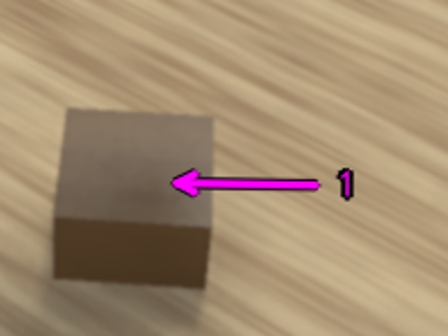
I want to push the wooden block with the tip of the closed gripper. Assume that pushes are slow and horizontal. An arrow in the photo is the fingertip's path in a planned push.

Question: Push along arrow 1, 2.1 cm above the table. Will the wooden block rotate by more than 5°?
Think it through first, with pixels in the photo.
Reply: The push goes from [315, 185] to [176, 182].
In the photo, it goes mostly left.
The center of mass is at [134, 196]. Projected to the push's height, it's at [135, 183].
The push's line passes through the center of mass.
Pushing left, through the center of mass, slides it with almost no turn.
Answer: No
